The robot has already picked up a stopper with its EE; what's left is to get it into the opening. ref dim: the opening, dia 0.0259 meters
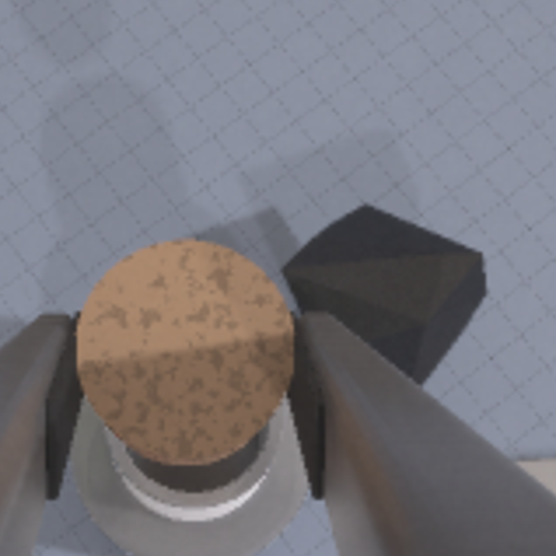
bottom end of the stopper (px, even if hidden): [185, 391]
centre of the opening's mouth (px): [194, 415]
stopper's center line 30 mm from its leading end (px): [185, 356]
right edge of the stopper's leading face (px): [252, 391]
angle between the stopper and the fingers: 25.4°
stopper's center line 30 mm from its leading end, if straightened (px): [185, 356]
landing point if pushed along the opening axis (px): [185, 419]
